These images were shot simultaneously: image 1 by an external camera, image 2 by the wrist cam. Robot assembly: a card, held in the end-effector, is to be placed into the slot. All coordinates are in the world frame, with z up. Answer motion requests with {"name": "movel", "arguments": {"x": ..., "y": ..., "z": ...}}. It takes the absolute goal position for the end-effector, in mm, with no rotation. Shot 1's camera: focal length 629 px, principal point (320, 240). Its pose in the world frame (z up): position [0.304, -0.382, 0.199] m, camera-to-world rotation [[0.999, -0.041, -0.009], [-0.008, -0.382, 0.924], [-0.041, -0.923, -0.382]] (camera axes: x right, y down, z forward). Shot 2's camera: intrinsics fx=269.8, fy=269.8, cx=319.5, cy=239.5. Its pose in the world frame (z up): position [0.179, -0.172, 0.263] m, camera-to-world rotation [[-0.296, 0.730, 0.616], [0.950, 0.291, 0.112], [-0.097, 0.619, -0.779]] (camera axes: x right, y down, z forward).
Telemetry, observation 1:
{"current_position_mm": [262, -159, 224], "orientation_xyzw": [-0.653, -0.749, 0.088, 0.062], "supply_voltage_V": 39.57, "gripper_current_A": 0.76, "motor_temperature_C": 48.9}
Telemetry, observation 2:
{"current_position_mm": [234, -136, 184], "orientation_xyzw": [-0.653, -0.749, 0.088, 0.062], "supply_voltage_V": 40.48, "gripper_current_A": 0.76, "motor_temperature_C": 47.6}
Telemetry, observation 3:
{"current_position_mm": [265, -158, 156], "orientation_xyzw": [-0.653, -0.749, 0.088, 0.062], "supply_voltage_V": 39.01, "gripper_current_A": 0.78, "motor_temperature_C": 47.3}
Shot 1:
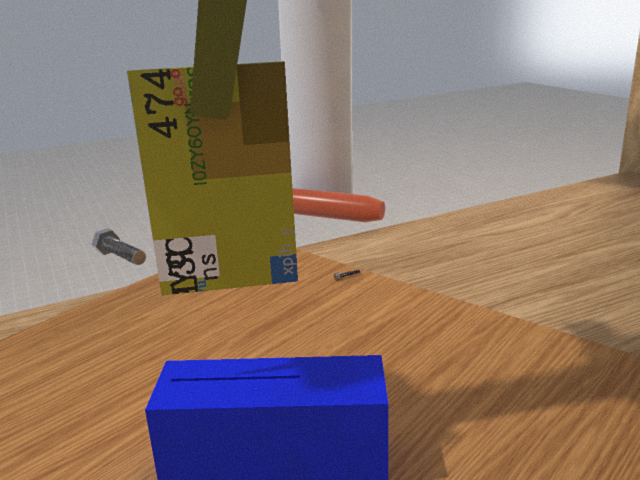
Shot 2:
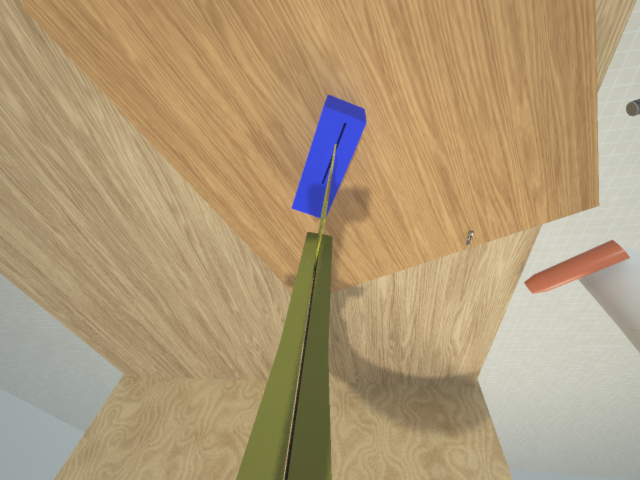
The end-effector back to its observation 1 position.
{"name": "movel", "arguments": {"x": 262, "y": -159, "z": 224}}
